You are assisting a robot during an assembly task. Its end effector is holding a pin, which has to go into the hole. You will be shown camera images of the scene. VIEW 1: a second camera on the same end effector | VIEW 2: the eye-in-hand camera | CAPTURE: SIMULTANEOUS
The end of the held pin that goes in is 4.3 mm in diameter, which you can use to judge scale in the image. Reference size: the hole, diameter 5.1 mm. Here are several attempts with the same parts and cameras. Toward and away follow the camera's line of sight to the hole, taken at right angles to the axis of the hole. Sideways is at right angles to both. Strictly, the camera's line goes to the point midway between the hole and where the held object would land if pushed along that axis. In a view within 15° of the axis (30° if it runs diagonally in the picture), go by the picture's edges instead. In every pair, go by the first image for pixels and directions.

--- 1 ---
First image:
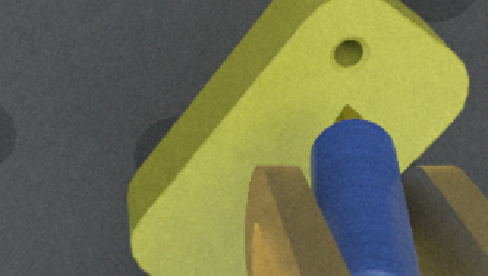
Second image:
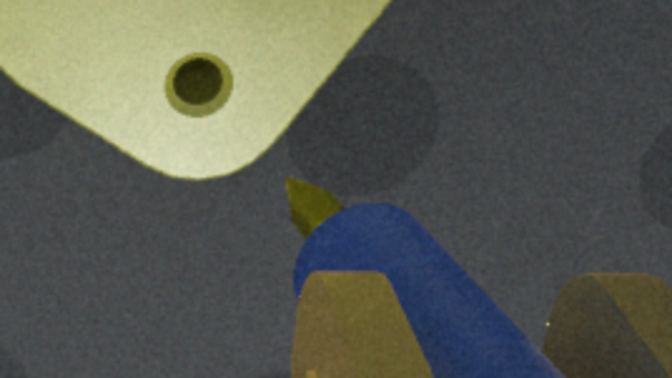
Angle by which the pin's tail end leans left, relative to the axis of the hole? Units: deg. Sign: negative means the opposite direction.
11
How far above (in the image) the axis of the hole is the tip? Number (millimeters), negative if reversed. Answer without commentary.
0.4
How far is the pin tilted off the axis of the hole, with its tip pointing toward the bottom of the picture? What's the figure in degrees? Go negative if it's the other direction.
0

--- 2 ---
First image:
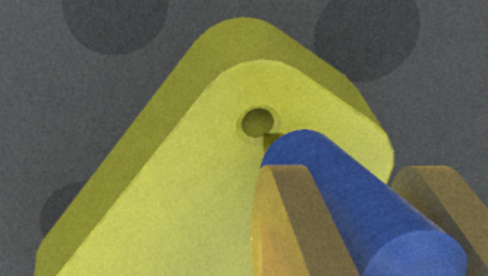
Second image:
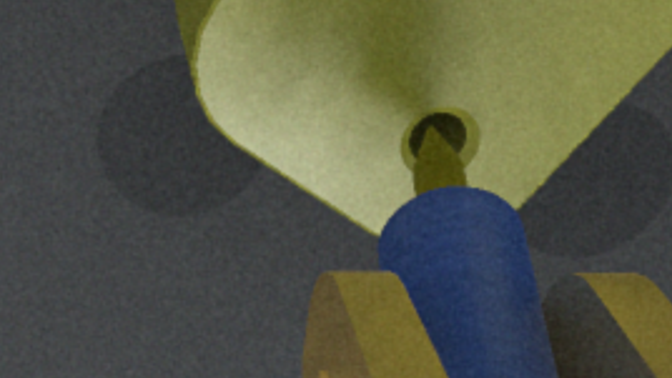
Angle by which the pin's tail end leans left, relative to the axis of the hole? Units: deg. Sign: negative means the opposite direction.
-10
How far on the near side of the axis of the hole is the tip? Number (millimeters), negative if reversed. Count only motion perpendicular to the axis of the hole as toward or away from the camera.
-1.7
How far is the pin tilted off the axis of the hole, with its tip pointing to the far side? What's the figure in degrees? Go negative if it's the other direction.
7
